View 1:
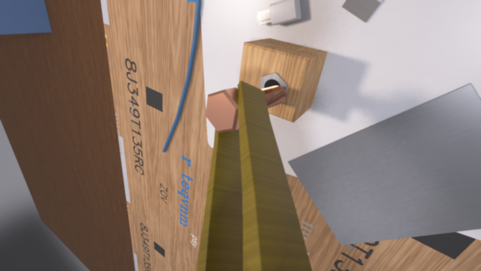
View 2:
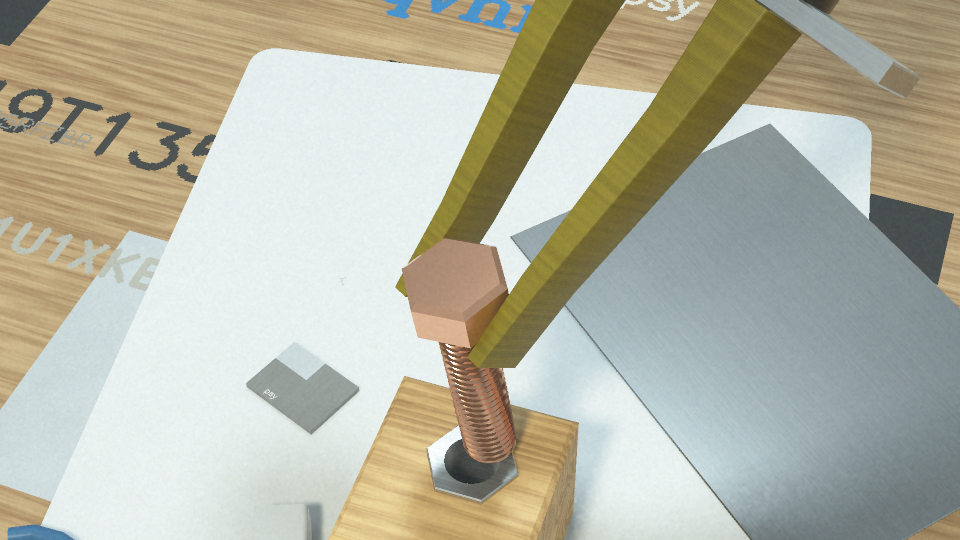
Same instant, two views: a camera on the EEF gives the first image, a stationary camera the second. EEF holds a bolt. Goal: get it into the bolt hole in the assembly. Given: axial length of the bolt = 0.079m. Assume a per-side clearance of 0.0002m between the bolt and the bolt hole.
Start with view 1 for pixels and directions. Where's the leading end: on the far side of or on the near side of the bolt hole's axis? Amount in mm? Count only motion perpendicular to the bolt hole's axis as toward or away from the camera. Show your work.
View 1: leading end at [278, 94], bolt hole at [272, 88]
View 2: leading end at [490, 441], bolt hole at [471, 460]
Let g be the gap along the axis, d the offset away from view 1's camera, and s the offset downward in view 1
s ≈ 7.3 mm
In view 1 it looks -2.3 mm out along the axis: 0.48 g + 0.87 d - 0.03 s = -2.3
In view 2 it looks 5.1 mm out along the axis: 0.55 g - 0.77 d + 0.32 s = 5.1
Solving: g = 0.9 mm, d = -2.9 mm
Final answer: 2.9 mm to the near side
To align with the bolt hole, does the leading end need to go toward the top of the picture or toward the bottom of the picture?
up
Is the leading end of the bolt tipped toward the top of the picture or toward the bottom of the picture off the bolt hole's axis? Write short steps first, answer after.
Leading end at [278, 94]
50 mm back along its center line: [245, 104]
If it were straight, that would be at [248, 112]
The difference has a component of 8.0 px toward the top of the picture
At about 1.44 px/mm, that's 8.0 / 1.44 = 5.6 mm
Its rear end leans asin(5.6 / 50) = 6° that way, so its leading end points toward the bottom of the picture
Final answer: down
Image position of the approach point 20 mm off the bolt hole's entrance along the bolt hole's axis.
[261, 94]
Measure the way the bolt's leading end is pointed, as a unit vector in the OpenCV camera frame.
[0.57, -0.26, 0.78]
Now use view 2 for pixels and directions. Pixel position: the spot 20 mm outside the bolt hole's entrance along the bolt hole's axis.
[470, 420]
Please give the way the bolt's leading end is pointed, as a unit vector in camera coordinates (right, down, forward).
[0.13, 0.63, 0.77]
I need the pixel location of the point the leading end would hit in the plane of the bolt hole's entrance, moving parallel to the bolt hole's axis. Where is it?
[490, 443]
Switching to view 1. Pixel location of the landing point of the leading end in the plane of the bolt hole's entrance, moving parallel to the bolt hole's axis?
[278, 94]
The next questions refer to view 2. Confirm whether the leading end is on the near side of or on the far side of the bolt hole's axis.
far side
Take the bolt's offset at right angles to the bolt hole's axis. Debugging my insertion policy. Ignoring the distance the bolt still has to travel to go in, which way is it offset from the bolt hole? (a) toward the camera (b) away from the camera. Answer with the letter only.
b
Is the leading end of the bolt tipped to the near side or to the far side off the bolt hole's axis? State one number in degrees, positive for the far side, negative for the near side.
2
